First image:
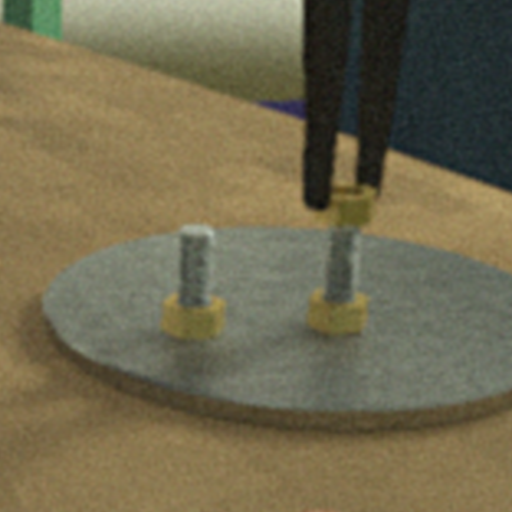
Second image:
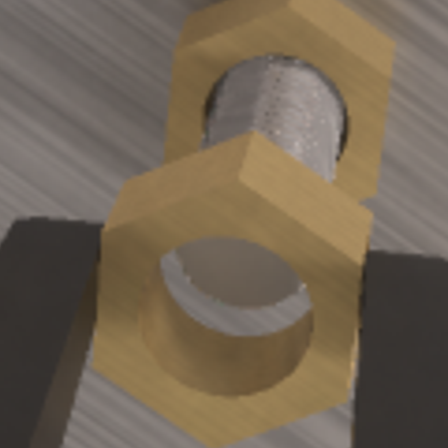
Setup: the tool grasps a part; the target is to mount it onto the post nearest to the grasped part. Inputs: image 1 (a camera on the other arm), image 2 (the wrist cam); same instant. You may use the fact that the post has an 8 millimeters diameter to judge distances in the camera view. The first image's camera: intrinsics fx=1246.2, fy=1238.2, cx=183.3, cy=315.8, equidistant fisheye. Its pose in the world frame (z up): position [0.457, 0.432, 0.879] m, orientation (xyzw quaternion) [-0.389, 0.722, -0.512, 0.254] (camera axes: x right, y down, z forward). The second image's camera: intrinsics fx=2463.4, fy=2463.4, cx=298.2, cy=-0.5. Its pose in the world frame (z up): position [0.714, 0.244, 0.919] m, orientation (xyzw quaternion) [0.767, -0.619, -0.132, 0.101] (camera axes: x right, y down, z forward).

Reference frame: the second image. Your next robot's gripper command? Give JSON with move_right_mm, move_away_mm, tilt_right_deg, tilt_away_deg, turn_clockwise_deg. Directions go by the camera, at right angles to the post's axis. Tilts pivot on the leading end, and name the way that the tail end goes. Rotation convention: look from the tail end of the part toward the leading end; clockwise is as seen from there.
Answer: {"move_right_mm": 0.0, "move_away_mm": 0.0, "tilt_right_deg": 2, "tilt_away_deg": 0, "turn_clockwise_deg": 0}
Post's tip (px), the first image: [344, 227]
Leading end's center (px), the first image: [344, 219]
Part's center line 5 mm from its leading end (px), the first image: [345, 198]
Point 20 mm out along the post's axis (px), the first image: [350, 142]
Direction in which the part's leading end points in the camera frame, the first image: [-0.01, 0.93, 0.36]
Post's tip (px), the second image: [246, 245]
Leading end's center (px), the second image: [243, 260]
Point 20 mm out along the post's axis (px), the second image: [203, 430]
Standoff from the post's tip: 2 mm
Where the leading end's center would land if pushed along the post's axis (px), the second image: [246, 245]
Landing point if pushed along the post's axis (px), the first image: [344, 227]
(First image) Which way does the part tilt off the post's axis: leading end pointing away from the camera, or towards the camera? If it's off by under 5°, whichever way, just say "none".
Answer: none
